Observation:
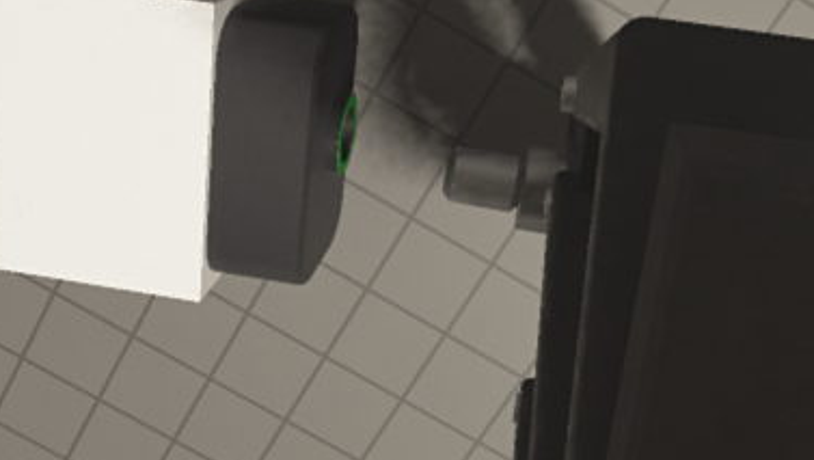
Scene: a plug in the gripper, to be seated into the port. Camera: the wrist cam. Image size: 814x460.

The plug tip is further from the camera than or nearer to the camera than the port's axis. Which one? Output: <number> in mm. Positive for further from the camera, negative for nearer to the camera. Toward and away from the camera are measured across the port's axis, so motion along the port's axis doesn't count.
-1.5
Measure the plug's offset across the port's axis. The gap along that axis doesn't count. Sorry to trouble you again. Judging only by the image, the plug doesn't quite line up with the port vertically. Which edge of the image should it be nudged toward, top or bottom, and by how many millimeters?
Top, 3.9 mm
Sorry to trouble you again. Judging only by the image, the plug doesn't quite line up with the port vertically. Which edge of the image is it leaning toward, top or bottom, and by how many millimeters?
Bottom, 3.9 mm
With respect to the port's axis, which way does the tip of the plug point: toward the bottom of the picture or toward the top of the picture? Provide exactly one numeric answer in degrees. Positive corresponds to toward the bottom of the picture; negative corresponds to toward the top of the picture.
-2
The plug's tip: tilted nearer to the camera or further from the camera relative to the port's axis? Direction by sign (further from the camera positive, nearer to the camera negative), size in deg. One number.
-2
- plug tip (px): (445, 172)
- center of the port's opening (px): (347, 134)
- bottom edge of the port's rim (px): (342, 163)
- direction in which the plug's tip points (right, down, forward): [-0.98, -0.18, 0.00]
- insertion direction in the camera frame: [-0.99, -0.15, 0.04]
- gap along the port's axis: 19.1 mm
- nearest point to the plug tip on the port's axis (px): (449, 150)
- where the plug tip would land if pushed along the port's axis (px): (342, 155)
